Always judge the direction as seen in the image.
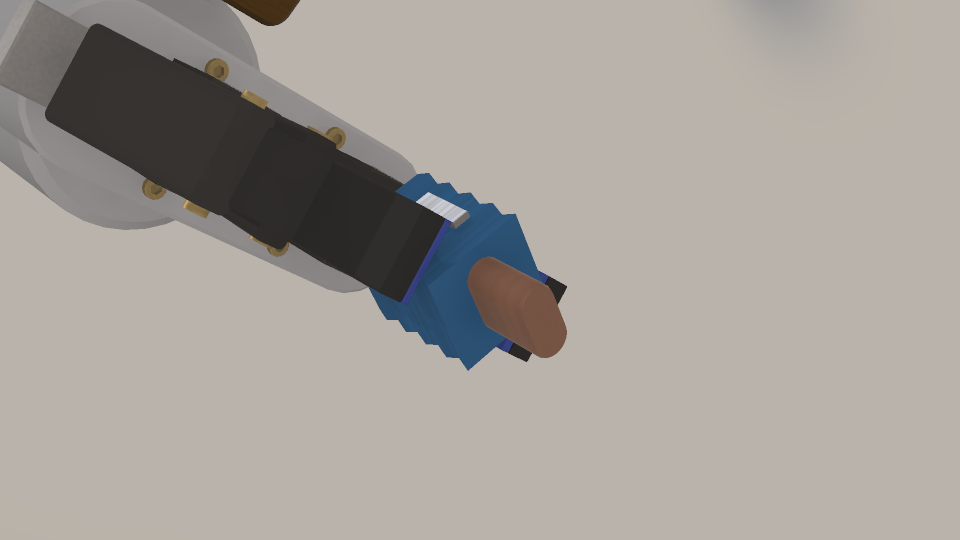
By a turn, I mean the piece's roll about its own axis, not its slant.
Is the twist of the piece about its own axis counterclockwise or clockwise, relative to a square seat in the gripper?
clockwise
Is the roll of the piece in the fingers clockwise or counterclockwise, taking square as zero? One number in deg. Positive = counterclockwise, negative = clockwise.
-30
